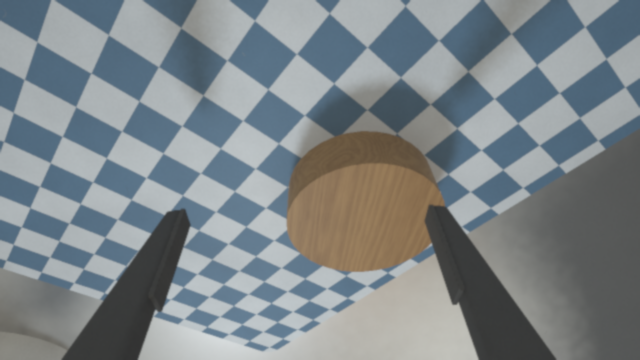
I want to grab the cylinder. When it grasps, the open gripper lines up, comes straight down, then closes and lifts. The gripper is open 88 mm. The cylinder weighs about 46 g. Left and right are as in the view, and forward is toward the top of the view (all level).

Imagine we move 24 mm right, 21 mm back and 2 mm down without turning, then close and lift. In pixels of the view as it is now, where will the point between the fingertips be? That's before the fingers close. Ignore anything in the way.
[367, 244]

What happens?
The fingers miss it, and close on air.

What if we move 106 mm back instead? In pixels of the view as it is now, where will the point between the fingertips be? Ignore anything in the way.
[312, 345]

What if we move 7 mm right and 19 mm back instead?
[325, 246]

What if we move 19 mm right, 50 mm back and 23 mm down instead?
[346, 248]
